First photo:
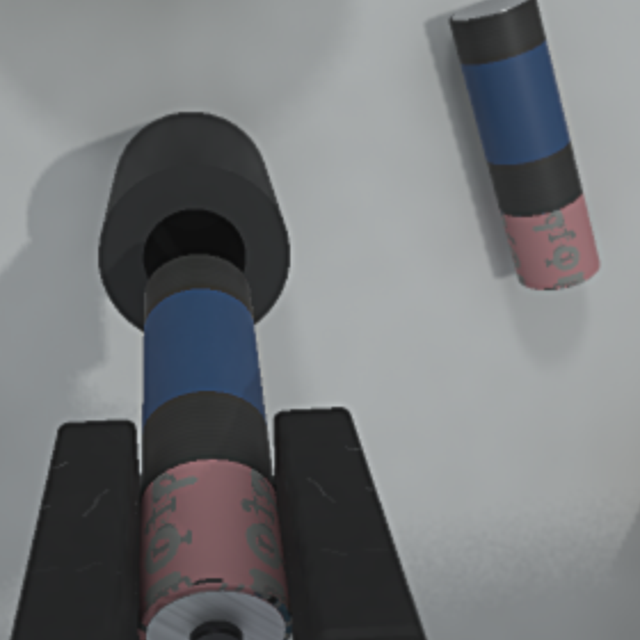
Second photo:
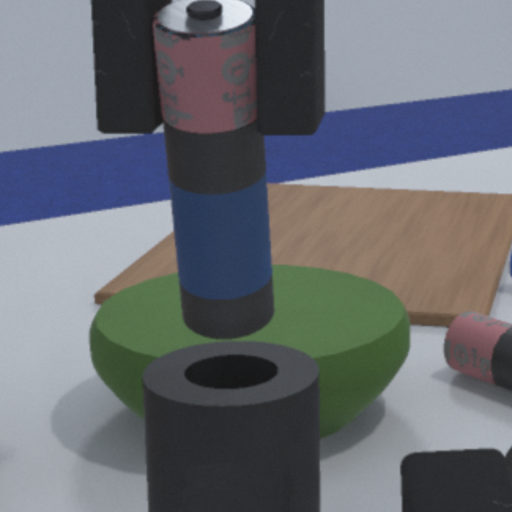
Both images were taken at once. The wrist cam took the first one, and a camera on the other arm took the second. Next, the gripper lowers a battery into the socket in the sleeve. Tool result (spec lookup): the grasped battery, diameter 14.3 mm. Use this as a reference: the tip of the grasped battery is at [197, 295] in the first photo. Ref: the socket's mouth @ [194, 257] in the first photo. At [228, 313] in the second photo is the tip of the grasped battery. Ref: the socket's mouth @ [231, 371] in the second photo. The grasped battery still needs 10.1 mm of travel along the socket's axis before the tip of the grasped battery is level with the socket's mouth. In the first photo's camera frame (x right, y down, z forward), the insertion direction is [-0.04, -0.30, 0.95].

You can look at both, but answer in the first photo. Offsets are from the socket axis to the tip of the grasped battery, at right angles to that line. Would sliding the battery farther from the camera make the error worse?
Yes
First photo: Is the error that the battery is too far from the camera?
Yes
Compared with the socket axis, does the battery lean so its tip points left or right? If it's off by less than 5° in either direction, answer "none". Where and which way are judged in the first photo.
none
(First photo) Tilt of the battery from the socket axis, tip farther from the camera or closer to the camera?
closer
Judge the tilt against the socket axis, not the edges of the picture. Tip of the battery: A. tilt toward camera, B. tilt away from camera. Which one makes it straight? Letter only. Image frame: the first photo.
B
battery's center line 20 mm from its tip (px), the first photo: [203, 401]
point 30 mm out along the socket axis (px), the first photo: [198, 348]
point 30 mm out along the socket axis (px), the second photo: [226, 187]
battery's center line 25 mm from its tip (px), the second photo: [217, 173]
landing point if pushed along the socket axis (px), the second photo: [230, 375]
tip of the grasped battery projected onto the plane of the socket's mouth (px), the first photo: [195, 268]
